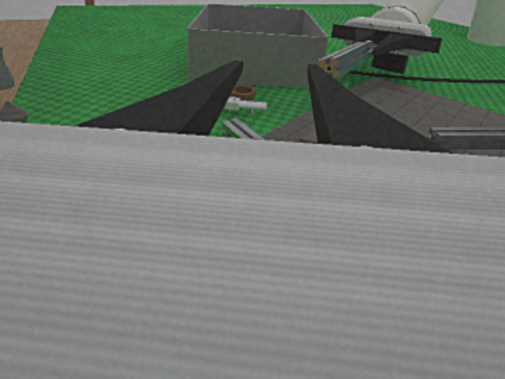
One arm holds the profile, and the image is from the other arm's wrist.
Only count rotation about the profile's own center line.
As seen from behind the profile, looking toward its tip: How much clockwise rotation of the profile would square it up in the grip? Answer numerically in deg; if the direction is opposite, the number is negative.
-18.2
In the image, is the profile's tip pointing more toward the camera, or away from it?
Toward
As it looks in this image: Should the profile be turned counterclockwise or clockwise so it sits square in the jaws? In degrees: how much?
18.2° clockwise
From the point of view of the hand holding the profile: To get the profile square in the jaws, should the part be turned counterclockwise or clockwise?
Counterclockwise
